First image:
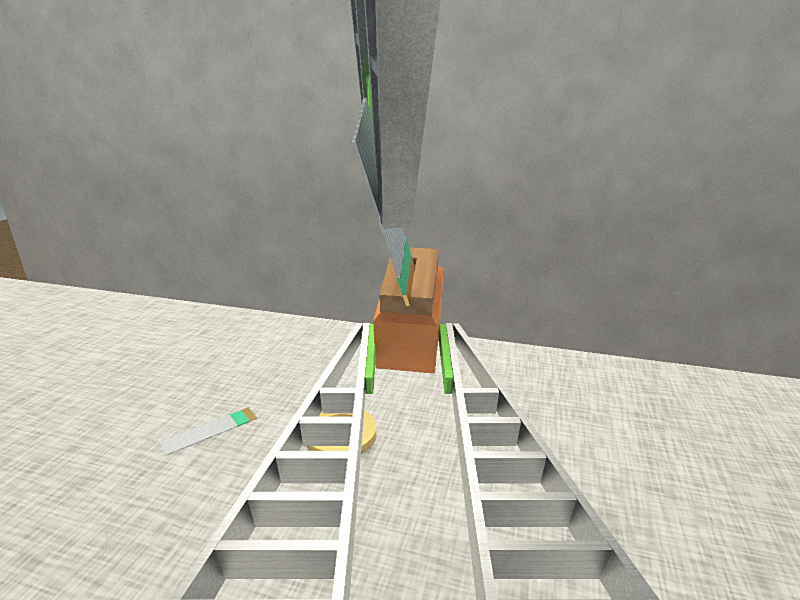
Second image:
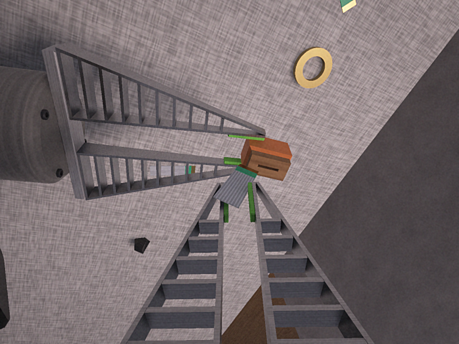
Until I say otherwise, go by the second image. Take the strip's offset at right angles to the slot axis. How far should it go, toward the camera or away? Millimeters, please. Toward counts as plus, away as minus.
-4 mm
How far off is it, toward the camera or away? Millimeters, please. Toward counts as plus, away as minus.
+4 mm
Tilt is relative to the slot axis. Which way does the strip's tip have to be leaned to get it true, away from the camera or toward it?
Toward
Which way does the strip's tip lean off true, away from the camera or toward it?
Away
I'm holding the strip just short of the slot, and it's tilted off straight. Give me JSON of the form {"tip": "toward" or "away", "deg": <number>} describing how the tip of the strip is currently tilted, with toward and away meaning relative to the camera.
{"tip": "away", "deg": 17}
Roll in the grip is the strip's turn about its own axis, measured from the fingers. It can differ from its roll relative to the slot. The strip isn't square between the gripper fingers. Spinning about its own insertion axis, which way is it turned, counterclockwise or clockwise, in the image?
clockwise
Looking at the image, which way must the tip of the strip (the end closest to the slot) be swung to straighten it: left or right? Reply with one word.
left
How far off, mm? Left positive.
10 mm
